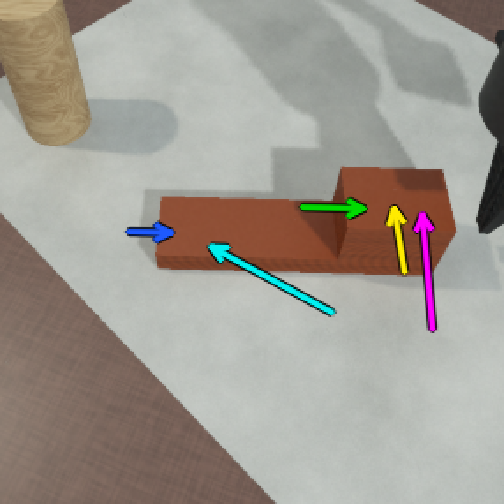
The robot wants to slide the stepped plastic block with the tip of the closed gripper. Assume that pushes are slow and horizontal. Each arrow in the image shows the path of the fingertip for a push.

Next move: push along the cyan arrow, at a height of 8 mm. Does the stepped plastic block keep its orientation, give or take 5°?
No.
